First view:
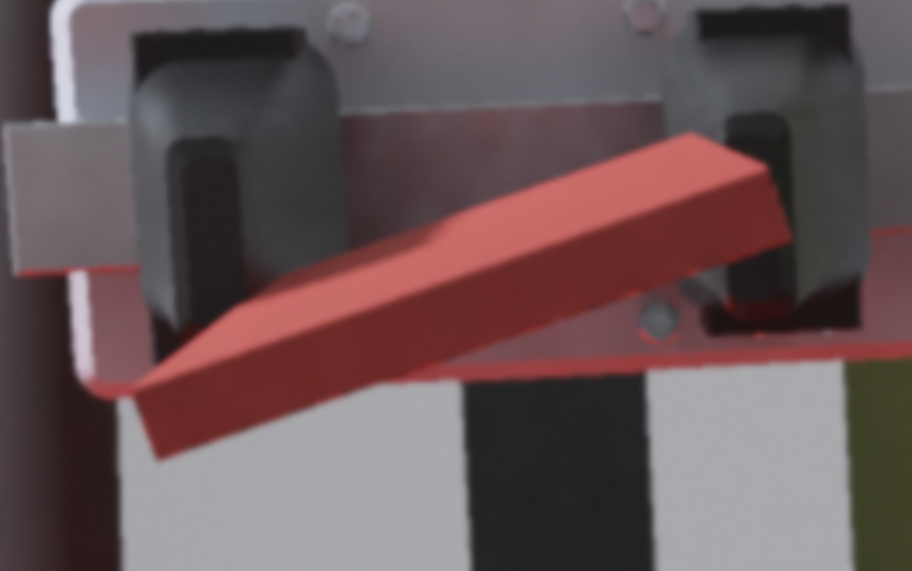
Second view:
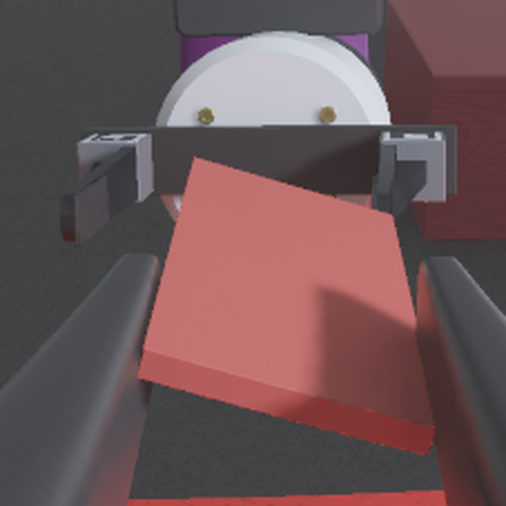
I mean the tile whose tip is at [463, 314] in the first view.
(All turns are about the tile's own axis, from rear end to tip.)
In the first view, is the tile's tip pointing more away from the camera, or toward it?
toward
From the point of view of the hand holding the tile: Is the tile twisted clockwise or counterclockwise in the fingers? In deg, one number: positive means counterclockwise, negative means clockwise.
-17
